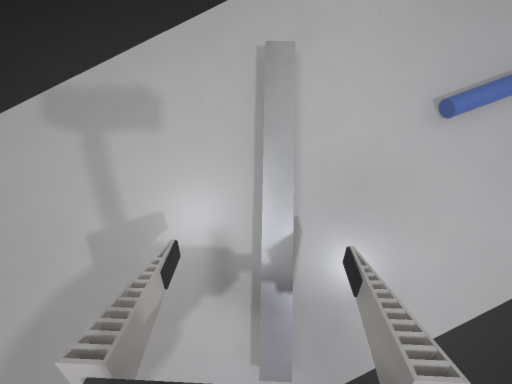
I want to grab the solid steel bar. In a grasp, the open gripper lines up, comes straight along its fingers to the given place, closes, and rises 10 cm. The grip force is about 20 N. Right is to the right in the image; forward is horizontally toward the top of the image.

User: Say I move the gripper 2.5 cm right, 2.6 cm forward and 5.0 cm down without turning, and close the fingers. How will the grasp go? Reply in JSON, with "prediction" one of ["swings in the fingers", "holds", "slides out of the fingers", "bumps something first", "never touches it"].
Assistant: {"prediction": "holds"}

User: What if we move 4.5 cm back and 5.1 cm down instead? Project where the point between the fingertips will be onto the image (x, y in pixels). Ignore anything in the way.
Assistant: [261, 295]

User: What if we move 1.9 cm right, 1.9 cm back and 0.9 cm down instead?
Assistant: [289, 276]

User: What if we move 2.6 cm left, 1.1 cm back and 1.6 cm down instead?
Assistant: [224, 262]

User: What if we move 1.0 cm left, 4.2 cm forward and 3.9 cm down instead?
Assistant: [248, 190]

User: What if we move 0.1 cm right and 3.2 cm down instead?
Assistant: [262, 244]

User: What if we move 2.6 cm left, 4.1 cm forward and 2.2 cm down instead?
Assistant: [226, 190]

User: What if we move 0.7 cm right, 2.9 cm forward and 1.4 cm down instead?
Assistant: [270, 206]
